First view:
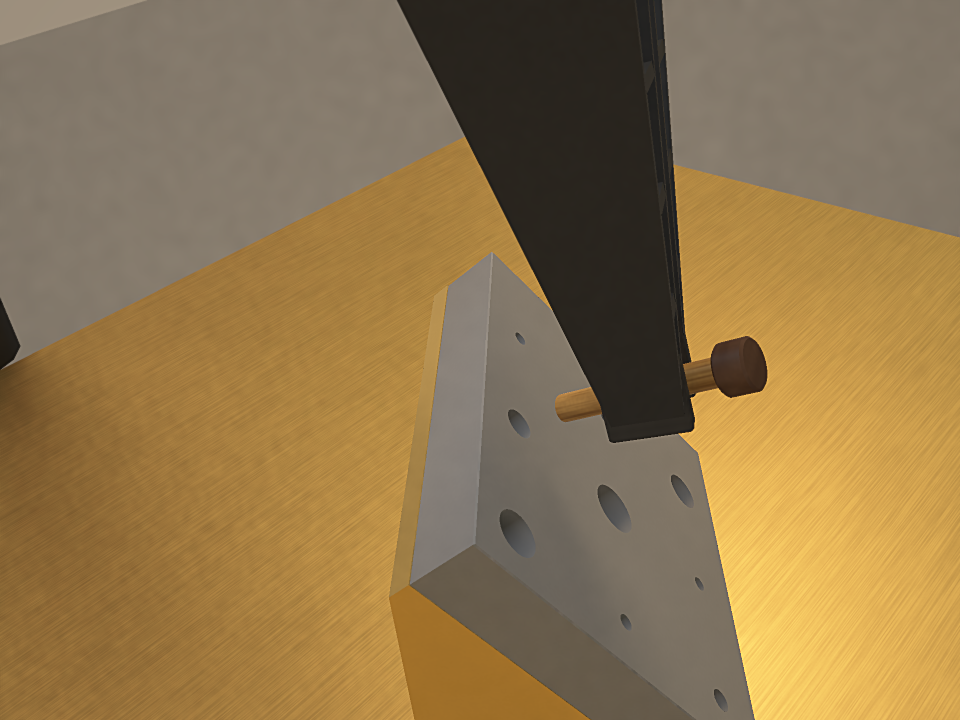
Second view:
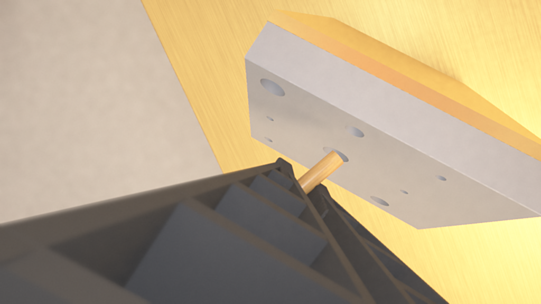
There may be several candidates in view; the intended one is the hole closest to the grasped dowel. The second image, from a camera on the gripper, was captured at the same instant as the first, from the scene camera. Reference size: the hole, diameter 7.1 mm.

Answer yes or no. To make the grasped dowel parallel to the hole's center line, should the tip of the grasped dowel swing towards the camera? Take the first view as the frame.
yes
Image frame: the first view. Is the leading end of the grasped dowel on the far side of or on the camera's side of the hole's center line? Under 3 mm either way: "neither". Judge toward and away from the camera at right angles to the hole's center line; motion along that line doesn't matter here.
neither
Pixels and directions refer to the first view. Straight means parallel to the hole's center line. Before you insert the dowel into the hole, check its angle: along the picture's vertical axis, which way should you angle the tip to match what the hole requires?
Down
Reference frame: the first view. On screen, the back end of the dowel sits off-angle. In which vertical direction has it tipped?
Down
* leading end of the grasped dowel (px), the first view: x=563, y=408
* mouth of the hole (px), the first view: x=519, y=423
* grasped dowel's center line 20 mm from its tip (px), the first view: x=646, y=388
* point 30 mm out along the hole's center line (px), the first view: x=633, y=345
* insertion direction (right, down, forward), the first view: [-0.73, 0.54, 0.42]
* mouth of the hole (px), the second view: x=354, y=131
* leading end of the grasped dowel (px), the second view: x=337, y=157
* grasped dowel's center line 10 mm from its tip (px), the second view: x=315, y=175
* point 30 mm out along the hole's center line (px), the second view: x=312, y=208
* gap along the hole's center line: 9.9 mm
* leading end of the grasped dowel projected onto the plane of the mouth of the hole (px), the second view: x=350, y=132
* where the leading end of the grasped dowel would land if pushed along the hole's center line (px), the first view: x=527, y=432
